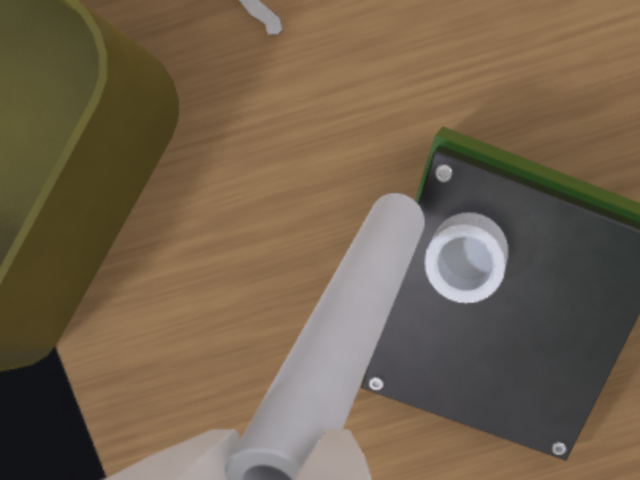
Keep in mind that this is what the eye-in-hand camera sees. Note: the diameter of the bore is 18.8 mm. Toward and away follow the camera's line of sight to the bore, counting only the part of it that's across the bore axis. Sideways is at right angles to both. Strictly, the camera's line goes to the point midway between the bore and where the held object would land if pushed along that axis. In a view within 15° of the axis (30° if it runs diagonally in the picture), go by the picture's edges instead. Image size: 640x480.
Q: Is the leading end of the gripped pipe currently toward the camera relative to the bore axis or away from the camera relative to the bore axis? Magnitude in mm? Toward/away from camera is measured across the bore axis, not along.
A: Toward, 4 mm

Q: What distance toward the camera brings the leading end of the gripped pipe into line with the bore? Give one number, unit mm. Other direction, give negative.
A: -4

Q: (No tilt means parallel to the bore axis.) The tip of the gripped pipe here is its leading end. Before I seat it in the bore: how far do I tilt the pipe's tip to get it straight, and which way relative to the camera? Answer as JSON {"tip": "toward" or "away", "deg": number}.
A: {"tip": "away", "deg": 7}

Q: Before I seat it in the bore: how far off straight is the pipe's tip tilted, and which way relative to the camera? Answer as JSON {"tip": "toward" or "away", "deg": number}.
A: {"tip": "toward", "deg": 7}

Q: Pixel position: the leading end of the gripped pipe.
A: (397, 219)

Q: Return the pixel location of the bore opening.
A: (464, 265)

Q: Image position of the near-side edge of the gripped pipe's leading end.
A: (408, 196)

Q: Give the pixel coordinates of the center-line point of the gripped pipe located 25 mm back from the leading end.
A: (381, 253)

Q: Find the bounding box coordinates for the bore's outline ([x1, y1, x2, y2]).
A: [437, 238, 492, 291]

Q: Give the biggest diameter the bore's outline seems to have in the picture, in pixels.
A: 56 px

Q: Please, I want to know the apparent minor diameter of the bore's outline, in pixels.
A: 53 px

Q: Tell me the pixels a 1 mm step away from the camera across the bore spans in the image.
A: 2.8

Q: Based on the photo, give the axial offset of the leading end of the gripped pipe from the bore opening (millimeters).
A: 3 mm

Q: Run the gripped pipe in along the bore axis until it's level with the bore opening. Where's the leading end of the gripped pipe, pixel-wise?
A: (399, 216)
